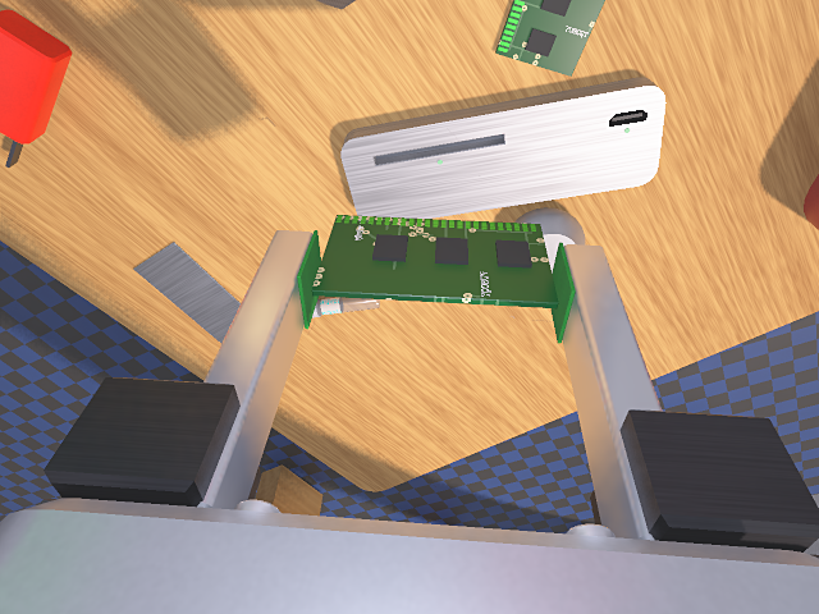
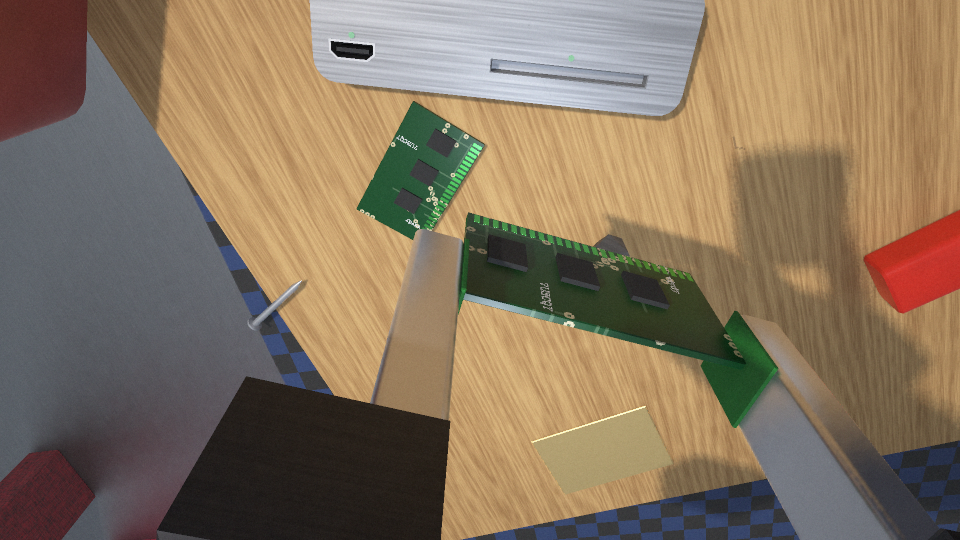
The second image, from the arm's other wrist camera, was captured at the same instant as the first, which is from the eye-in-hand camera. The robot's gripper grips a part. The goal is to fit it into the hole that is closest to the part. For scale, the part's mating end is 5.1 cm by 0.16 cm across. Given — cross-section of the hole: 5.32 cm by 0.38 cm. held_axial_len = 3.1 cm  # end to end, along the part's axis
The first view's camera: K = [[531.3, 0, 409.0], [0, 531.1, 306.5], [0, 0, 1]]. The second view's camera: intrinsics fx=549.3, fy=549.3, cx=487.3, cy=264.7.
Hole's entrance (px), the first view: (438, 150)
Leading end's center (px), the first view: (437, 221)
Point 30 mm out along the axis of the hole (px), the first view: (440, 184)
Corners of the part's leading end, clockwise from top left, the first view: (339, 214), (537, 223), (536, 228), (339, 219)
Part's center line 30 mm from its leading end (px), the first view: (433, 296)
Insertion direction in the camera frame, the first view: [0.02, -0.64, 0.77]
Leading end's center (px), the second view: (580, 246)
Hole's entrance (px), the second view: (568, 73)
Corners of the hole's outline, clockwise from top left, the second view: (491, 59), (647, 76), (645, 87), (490, 71)
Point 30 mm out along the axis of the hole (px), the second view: (576, 92)
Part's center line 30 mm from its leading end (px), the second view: (606, 328)
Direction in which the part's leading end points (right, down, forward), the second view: [0.01, -0.49, 0.87]
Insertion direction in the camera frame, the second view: [0.05, -0.49, 0.87]
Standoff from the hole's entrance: 0.090 m
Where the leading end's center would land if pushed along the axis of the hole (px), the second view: (557, 131)
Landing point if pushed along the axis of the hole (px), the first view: (432, 100)
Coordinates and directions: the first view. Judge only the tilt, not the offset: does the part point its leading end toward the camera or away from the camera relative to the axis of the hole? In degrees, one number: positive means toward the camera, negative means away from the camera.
0
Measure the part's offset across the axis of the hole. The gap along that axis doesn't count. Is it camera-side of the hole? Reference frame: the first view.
Yes.
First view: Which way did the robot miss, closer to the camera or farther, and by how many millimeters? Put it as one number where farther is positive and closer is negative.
-20 mm
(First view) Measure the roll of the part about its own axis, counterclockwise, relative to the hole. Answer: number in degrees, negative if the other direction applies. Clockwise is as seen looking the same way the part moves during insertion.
-11
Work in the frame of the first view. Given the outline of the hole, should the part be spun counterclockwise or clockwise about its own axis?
Counterclockwise
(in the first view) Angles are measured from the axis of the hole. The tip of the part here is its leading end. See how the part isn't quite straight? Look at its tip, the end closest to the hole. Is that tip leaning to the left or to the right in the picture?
Right
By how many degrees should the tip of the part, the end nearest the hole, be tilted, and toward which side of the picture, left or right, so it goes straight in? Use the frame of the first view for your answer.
3° to the left
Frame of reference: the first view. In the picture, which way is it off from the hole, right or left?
left
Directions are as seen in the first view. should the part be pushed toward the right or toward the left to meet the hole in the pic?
toward the right
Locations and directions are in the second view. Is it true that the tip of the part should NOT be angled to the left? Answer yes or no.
yes
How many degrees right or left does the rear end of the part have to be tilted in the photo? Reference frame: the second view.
3° left.
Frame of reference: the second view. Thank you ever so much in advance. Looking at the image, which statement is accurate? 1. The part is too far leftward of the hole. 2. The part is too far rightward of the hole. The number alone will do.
1
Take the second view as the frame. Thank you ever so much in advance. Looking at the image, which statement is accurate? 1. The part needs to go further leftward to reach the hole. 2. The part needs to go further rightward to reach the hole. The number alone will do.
2
